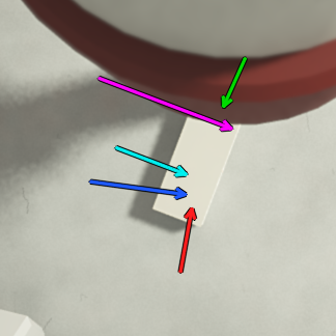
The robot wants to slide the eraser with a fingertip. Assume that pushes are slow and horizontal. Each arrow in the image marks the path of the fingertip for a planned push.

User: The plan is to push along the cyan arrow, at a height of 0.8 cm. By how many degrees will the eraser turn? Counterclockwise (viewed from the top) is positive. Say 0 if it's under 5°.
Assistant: 33
